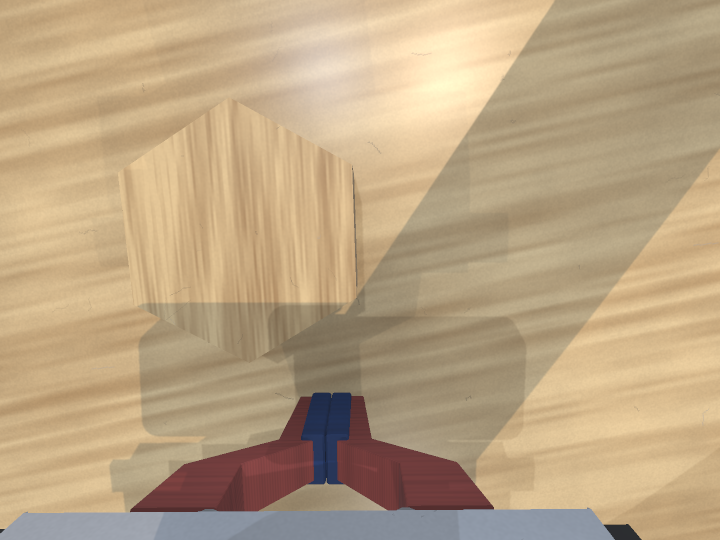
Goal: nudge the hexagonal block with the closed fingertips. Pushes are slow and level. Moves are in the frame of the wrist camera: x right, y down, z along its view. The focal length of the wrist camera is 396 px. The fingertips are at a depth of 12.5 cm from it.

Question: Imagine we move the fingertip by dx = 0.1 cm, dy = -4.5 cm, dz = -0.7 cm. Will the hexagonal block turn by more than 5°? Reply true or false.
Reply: true

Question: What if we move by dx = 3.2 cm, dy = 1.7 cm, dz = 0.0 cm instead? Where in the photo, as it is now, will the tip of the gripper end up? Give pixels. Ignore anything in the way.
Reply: (432, 465)
